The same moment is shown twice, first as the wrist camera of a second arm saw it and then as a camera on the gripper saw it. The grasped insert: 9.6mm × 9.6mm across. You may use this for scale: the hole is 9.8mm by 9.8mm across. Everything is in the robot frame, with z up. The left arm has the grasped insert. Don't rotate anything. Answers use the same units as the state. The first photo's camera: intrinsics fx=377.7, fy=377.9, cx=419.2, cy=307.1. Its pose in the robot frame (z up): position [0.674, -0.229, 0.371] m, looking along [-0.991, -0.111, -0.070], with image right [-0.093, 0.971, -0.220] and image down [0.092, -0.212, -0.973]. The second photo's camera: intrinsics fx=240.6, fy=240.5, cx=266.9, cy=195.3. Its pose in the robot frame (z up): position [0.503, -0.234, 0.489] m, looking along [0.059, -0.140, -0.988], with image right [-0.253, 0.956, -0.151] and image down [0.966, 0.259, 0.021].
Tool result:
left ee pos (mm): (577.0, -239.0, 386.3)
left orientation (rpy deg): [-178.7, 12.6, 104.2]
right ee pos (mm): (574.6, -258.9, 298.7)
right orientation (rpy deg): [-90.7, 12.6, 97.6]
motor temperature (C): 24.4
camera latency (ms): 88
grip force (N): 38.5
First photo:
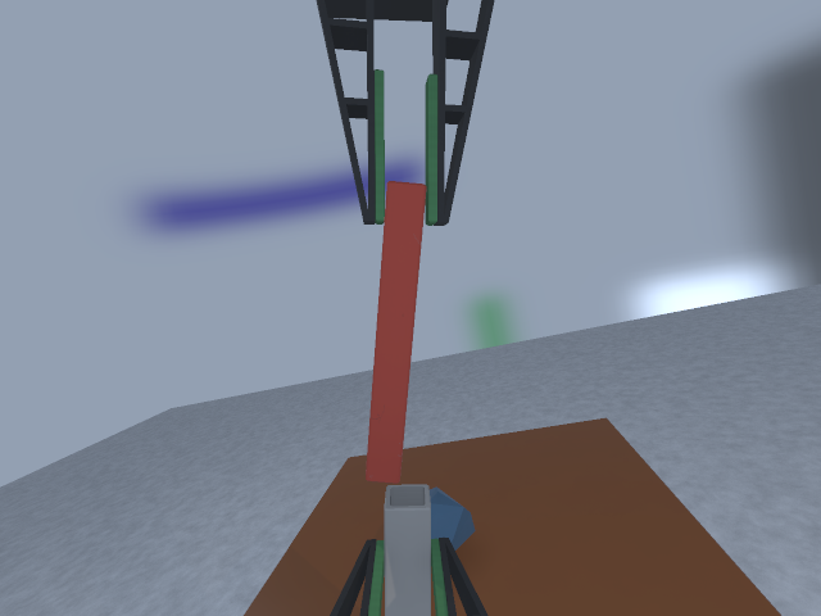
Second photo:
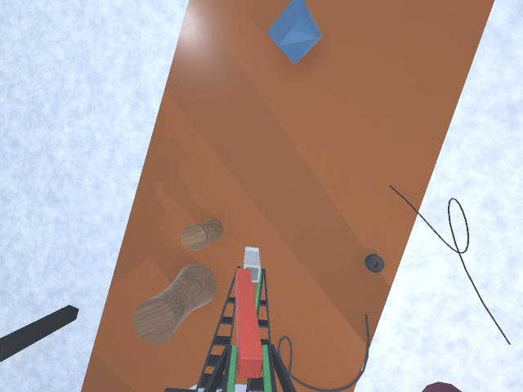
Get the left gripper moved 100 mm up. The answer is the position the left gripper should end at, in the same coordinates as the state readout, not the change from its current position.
(577.0, -239.0, 486.3)

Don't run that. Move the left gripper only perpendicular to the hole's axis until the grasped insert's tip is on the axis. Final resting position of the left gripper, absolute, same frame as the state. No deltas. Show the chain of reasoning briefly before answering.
Now at (577.0, -239.0, 386.3)
Move by (0.4, 6.7, -1.5)
x: 577.0 + 0.4 = 577.4
y: -239.0 + 6.7 = -232.3
z: 386.3 - 1.5 = 384.8
Final answer: (577.4, -232.3, 384.8)
